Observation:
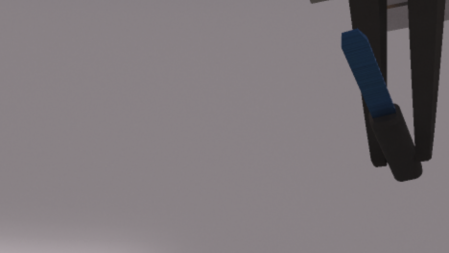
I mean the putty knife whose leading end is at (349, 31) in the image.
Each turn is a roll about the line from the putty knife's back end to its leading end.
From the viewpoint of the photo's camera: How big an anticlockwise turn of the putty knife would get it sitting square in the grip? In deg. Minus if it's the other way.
-6
